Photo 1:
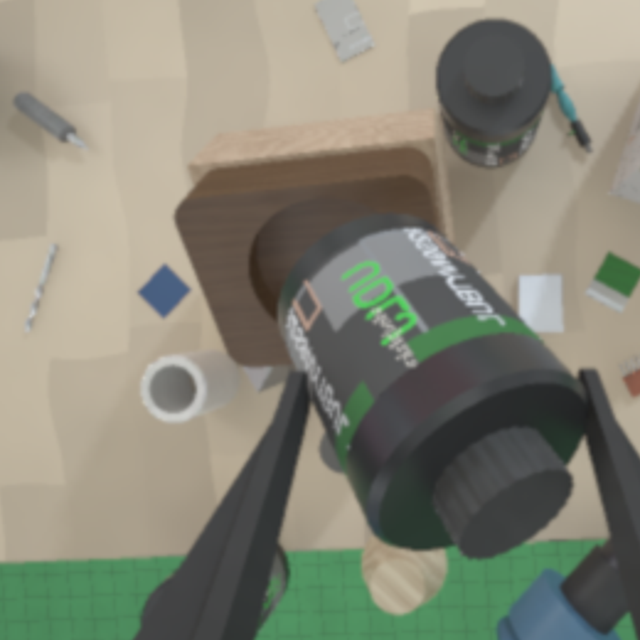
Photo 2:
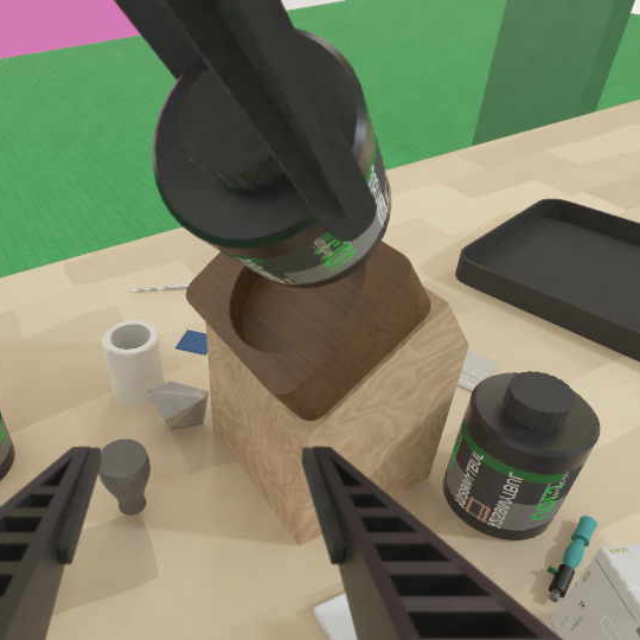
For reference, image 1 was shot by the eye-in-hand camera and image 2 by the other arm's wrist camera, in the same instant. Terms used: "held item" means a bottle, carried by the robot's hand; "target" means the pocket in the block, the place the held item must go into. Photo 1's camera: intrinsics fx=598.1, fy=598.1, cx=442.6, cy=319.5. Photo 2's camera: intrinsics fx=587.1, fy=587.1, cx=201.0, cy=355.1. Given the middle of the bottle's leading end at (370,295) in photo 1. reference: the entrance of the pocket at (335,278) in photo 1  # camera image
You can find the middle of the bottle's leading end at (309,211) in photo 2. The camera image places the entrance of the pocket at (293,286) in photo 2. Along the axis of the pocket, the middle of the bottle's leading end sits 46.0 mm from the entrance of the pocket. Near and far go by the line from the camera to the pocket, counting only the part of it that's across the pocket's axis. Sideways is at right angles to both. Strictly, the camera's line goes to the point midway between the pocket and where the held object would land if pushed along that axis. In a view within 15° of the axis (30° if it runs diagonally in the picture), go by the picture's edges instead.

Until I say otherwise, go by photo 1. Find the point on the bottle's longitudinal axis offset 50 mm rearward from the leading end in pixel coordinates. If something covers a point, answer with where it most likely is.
(445,407)
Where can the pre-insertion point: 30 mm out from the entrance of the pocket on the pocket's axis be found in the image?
(323,323)
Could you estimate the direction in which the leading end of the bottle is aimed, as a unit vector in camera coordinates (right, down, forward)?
[-0.46, -0.59, 0.67]
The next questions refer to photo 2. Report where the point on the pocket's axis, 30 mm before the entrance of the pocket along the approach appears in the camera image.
(261,248)
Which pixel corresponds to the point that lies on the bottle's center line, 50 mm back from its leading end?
(272,164)
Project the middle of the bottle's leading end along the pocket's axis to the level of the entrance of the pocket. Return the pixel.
(354,278)
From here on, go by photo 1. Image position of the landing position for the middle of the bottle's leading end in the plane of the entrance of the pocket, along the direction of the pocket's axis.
(382,228)
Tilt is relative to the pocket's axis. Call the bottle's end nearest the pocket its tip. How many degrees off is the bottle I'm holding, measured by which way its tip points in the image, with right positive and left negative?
-27°
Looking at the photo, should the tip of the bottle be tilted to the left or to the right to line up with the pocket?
To the right.
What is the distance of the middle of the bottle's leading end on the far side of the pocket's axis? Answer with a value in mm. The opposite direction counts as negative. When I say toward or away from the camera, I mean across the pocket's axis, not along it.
-26.1
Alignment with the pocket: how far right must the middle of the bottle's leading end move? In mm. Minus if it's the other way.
-12.7
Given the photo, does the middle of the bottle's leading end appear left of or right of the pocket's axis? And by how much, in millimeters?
right, 12.7 mm
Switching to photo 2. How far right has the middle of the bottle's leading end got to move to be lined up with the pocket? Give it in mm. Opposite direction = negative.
-23.2
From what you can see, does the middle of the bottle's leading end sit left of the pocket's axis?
no
